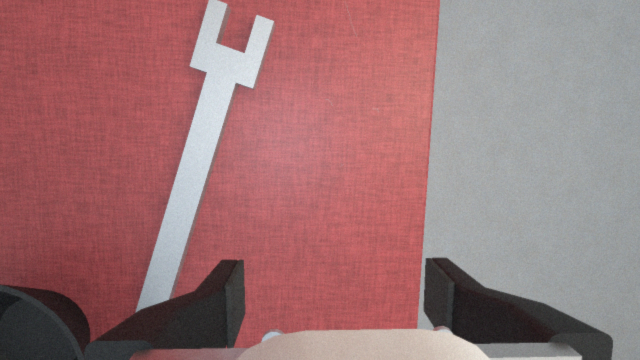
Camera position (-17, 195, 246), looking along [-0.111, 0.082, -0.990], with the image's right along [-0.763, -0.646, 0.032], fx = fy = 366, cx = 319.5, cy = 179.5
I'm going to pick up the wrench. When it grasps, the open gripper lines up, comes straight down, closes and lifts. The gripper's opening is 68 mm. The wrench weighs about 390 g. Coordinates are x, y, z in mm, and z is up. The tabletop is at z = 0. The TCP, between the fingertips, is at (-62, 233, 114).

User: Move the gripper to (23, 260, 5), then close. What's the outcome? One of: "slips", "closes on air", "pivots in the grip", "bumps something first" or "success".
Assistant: success

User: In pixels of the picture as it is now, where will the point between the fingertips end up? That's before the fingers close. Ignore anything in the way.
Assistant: (198, 166)

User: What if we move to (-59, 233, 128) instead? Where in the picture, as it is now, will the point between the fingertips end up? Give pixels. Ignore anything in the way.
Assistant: (331, 297)

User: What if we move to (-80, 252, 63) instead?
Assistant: (330, 291)
